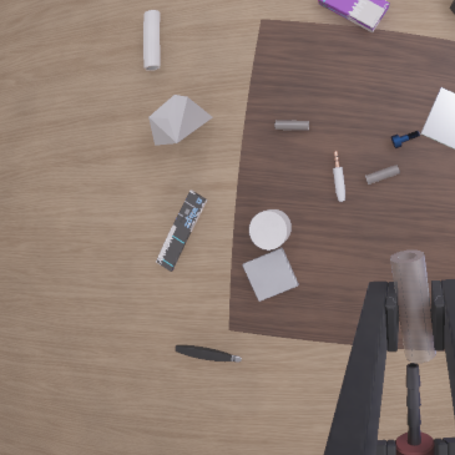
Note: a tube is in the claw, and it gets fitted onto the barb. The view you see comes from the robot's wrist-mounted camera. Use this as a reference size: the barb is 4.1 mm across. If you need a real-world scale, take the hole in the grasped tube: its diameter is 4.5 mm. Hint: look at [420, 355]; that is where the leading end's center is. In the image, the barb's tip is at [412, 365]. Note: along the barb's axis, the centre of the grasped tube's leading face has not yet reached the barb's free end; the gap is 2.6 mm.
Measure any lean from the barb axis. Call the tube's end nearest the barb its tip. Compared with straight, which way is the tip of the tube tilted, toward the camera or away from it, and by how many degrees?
Away from the camera, 7°
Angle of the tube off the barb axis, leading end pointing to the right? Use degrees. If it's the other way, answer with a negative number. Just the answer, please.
6
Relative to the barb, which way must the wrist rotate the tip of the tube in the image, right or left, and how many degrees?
Left, 6 degrees
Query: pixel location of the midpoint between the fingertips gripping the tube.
[414, 301]
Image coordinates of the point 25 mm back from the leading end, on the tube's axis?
[408, 269]
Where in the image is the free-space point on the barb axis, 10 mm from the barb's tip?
[411, 331]
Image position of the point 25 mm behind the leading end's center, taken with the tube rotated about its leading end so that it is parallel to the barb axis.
[418, 264]
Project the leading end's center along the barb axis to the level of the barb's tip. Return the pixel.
[420, 363]
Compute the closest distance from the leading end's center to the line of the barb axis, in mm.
2.4 mm
